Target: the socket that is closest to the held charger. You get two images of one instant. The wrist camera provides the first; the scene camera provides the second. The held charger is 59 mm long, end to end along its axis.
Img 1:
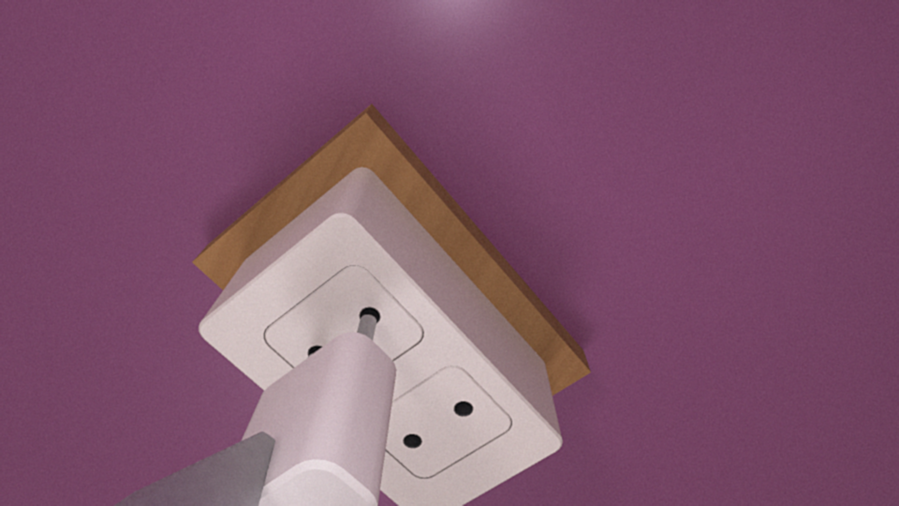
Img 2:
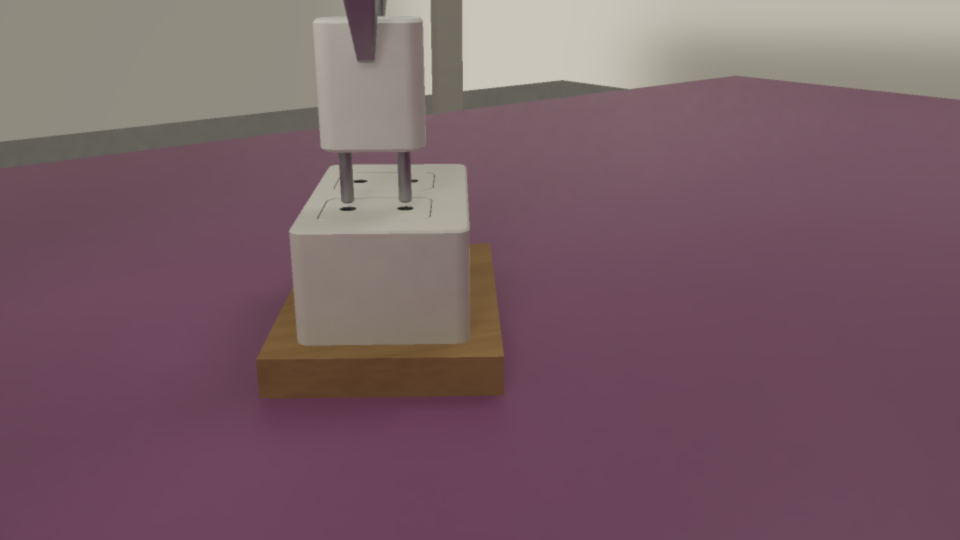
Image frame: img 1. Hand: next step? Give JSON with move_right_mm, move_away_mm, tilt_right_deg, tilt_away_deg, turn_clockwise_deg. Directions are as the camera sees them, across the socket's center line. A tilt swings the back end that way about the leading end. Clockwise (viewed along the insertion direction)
{"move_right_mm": 0.1, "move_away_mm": 0.0, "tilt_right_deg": 0, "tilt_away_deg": 0, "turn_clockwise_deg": 0}
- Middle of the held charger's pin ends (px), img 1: [341, 340]
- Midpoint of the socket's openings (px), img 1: [343, 335]
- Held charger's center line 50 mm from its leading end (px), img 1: [296, 490]
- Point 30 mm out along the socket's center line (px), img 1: [320, 410]
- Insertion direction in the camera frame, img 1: [0.01, -0.43, 0.90]
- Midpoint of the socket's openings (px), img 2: [376, 208]
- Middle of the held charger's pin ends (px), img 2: [376, 201]
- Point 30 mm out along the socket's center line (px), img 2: [373, 117]
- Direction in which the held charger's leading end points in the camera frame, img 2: [0.01, 0.94, 0.33]
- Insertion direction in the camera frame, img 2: [0.00, 0.94, 0.33]
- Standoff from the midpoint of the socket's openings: 2.3 mm
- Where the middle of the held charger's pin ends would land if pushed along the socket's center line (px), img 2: [376, 208]
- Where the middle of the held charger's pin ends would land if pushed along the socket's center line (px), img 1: [343, 335]

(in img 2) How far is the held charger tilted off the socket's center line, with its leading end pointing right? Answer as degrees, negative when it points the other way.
0.2
